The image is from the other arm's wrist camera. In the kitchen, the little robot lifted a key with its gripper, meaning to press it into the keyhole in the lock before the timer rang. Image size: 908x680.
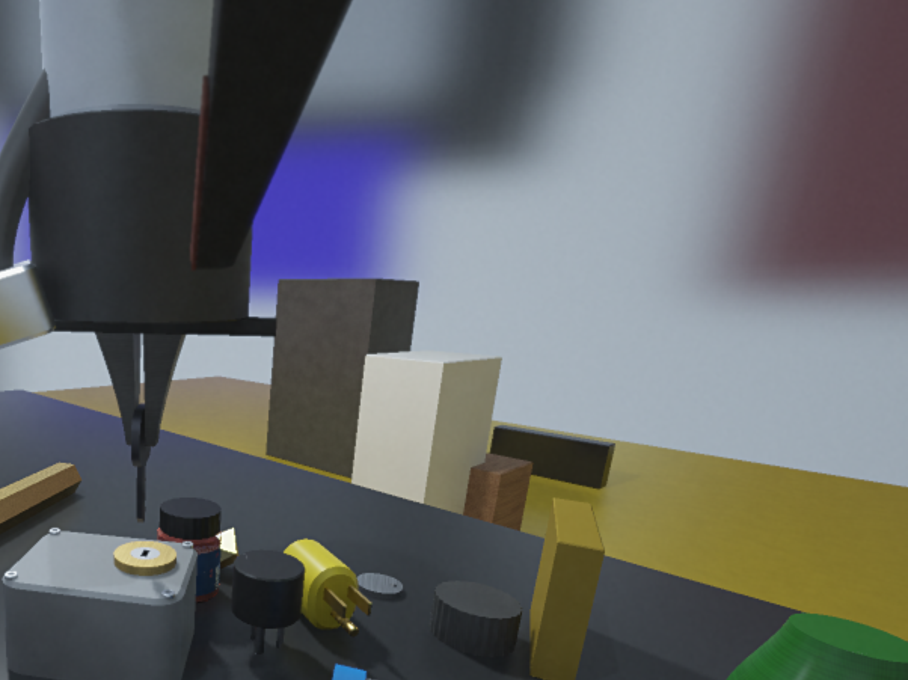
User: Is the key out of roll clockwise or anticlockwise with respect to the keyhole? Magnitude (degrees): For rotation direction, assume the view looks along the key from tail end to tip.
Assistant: Can't tell exactly from this view: somewhere between 29° clockwise and 16° anticlockwise. A closer look or another angle would help.

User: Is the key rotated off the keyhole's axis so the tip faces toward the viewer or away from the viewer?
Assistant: away

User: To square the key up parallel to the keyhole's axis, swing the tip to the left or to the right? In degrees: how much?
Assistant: 0°

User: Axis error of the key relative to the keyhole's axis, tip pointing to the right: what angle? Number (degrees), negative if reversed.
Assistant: 0

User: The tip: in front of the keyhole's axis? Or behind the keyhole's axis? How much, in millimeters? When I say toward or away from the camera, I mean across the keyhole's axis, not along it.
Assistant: in front, 2.0 mm

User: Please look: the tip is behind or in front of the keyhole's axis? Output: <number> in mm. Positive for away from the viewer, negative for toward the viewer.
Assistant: -2.0
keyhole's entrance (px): (145, 553)
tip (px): (141, 521)
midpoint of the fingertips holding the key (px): (142, 444)
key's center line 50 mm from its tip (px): (142, 410)
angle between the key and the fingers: 1°
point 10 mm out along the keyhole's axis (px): (145, 532)
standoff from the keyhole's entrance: 15.9 mm
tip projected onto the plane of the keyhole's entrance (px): (140, 555)
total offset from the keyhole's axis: 2.9 mm
